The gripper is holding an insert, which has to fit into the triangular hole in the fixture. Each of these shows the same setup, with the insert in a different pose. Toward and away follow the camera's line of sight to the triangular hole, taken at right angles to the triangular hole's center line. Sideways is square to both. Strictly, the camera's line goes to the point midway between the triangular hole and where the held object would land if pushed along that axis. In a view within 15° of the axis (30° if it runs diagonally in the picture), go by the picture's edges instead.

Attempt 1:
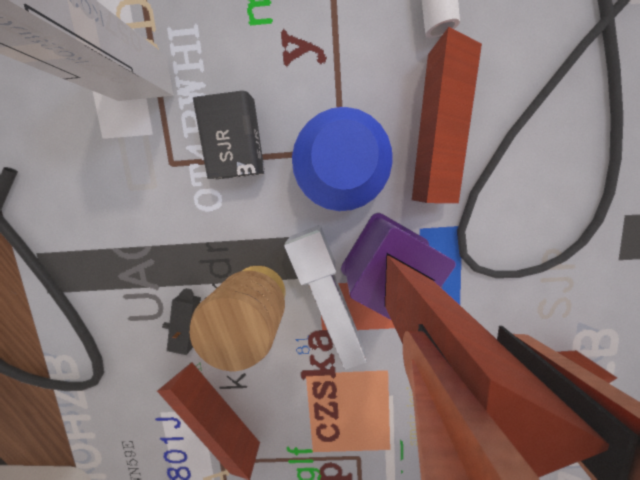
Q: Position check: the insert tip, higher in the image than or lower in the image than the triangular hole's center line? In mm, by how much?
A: Lower, 0.2 mm
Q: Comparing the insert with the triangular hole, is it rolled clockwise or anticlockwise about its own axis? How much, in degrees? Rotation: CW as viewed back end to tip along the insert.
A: 0.0°
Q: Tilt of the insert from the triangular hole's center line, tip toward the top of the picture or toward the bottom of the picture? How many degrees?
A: 0.0°
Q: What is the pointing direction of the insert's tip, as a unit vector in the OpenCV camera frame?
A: [0.03, -0.19, 0.98]
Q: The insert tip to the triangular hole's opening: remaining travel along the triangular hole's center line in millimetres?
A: 0.9 mm

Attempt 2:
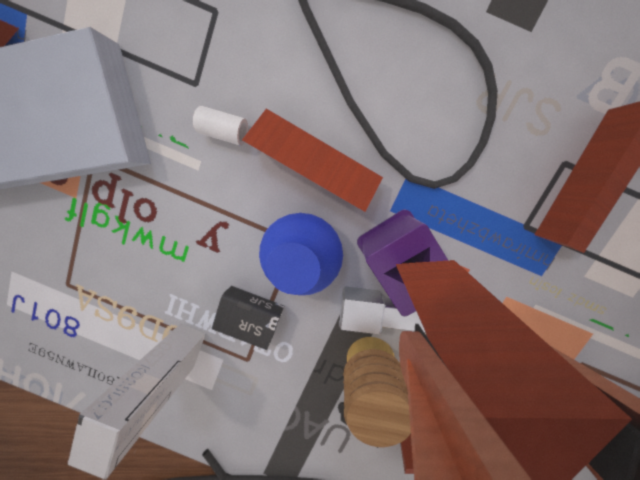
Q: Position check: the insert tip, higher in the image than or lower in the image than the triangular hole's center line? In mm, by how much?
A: Higher, 2.4 mm
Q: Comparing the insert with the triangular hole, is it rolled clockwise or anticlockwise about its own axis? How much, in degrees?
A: Clockwise, 26.8°
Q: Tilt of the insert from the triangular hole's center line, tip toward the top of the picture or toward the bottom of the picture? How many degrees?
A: Up, 1.5°
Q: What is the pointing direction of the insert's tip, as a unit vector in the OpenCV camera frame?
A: [0.12, -0.23, 0.96]
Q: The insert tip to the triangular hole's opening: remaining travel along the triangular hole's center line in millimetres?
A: 11.6 mm

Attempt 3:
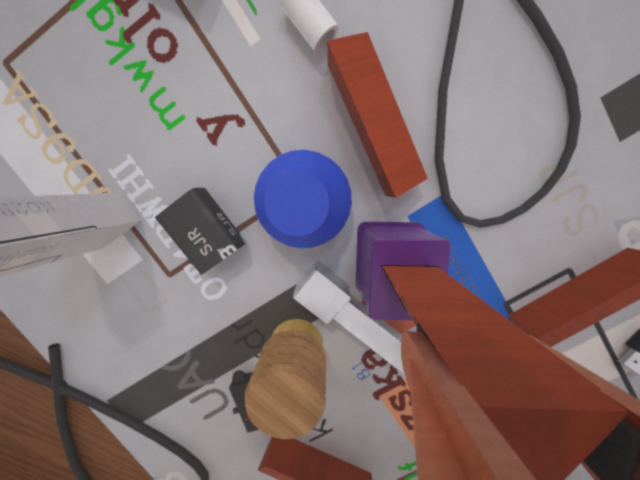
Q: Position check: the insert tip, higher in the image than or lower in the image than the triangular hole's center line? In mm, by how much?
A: 0.0 mm
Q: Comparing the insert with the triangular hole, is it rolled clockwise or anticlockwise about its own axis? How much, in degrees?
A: 0.0°
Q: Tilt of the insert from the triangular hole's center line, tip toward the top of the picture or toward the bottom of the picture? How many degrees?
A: 0.0°
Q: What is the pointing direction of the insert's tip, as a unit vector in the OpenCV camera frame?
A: [0.03, -0.19, 0.98]
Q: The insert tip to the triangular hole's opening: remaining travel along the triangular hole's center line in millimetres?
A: 0.1 mm

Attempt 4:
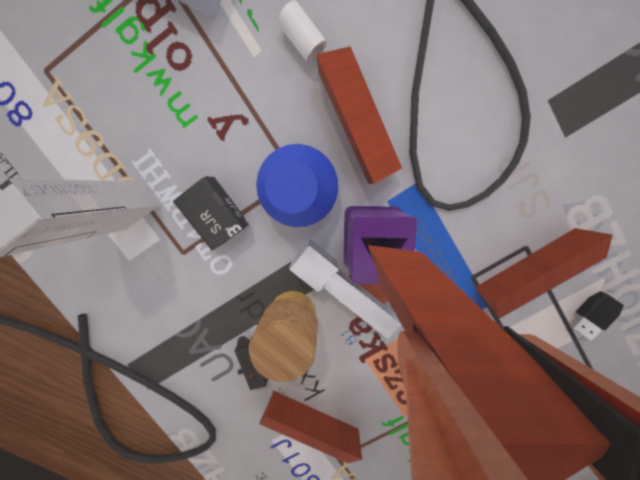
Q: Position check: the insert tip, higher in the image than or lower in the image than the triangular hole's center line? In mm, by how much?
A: Higher, 1.6 mm
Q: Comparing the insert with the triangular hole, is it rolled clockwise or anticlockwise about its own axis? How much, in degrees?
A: Clockwise, 8.9°
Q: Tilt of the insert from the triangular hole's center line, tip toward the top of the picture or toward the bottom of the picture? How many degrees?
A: Up, 11.1°
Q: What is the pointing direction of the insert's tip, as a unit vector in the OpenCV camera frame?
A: [-0.10, -0.37, 0.92]
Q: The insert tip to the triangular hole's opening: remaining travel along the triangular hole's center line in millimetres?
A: 24.8 mm

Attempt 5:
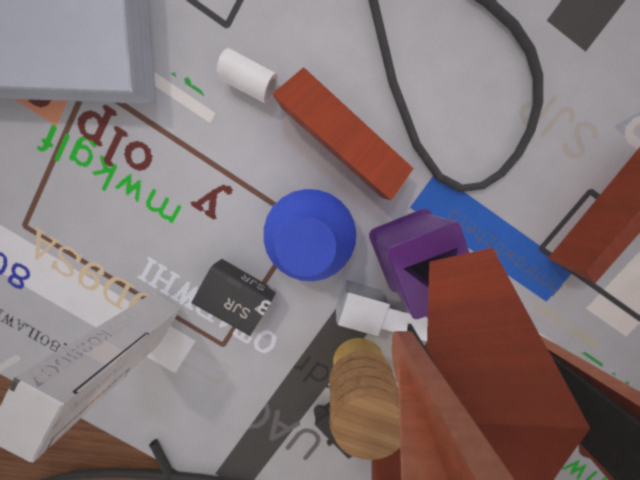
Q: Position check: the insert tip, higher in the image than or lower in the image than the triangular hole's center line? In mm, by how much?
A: Higher, 3.2 mm
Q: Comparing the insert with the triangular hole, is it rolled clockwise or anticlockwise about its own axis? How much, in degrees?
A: Anticlockwise, 0.1°
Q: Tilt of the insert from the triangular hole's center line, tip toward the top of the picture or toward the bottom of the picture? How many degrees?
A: Up, 8.7°
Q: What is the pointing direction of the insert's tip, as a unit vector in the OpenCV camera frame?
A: [0.37, -0.32, 0.87]
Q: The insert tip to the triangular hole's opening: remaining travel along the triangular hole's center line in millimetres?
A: 5.9 mm

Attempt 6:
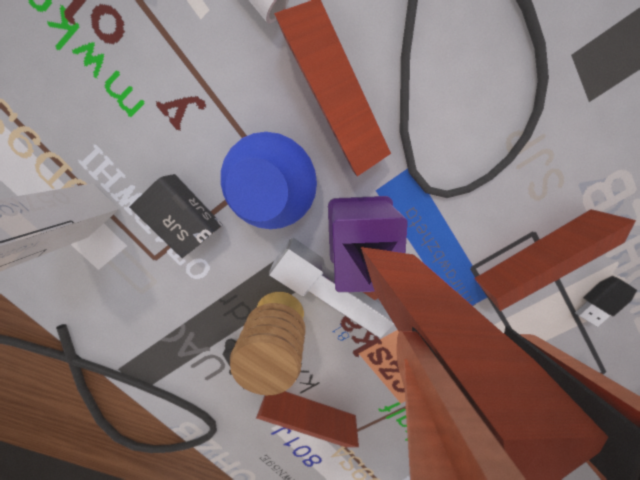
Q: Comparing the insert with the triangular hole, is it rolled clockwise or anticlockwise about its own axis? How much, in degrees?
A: Clockwise, 14.0°
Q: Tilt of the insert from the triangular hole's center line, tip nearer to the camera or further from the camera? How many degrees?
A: Nearer, 5.4°
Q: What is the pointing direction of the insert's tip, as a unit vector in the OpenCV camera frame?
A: [-0.15, -0.35, 0.93]
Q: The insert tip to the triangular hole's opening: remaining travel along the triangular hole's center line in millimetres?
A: 9.4 mm

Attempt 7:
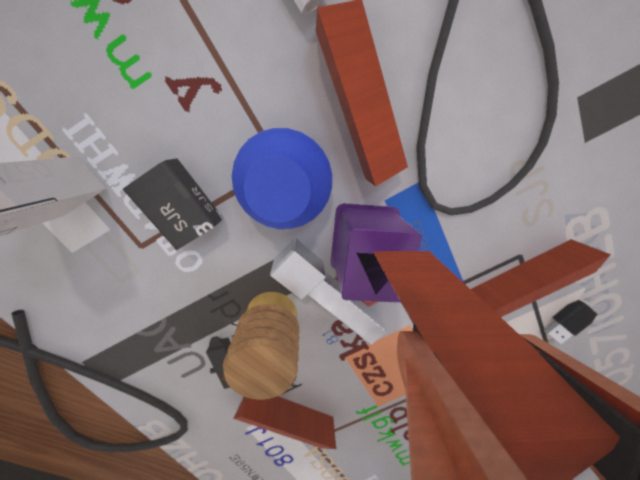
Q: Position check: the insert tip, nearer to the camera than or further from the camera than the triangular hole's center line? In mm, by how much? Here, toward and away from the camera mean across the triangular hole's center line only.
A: Nearer, 2.0 mm
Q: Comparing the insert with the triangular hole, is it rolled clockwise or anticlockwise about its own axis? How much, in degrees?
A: Anticlockwise, 4.1°
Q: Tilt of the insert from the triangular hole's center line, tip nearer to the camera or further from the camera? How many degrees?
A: 0.0°
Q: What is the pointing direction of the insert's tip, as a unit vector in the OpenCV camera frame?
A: [-0.05, -0.34, 0.94]
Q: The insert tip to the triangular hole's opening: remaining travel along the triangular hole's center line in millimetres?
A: 8.4 mm

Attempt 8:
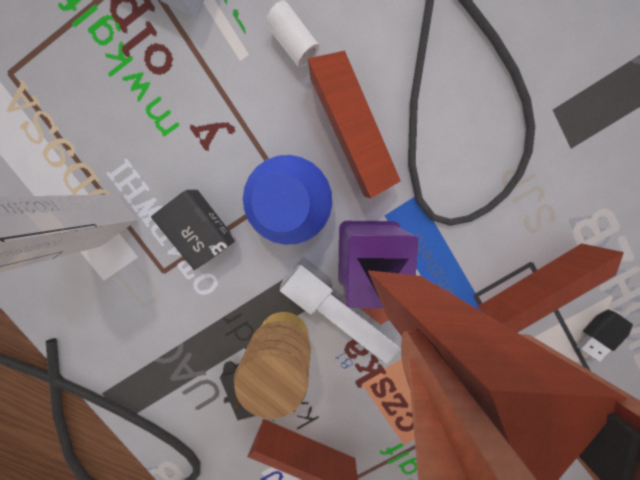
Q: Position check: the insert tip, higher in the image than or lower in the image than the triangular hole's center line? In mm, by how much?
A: Lower, 2.3 mm
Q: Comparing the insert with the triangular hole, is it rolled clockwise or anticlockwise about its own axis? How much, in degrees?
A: Clockwise, 6.2°
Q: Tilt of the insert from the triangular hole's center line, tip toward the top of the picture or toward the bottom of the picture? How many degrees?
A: Down, 3.1°
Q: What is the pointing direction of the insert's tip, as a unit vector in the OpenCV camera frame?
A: [-0.08, -0.12, 0.99]
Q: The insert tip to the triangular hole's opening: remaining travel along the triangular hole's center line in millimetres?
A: 11.8 mm
